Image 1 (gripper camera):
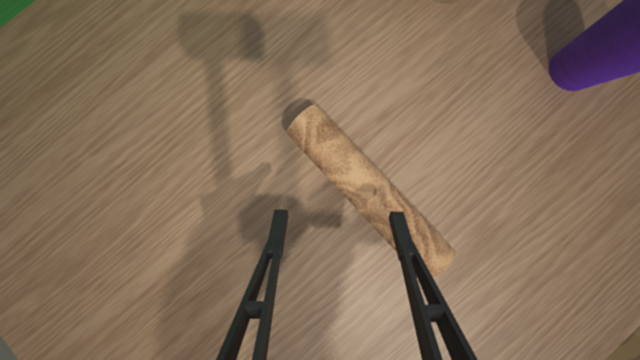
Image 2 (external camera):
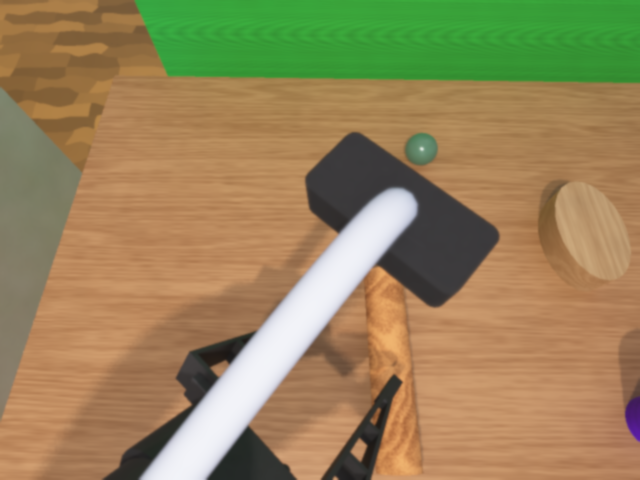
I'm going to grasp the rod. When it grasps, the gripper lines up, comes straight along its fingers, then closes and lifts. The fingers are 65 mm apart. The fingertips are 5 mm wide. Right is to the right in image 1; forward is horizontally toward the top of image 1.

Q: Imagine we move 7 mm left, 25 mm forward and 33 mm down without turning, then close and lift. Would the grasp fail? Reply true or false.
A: true

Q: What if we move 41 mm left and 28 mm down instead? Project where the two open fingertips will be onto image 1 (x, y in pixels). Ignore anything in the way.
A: [238, 211] and [324, 212]

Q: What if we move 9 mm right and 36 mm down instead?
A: [306, 210] and [389, 212]

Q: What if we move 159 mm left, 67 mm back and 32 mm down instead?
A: [84, 298] and [169, 300]

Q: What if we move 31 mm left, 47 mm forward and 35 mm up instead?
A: [220, 126] and [344, 127]
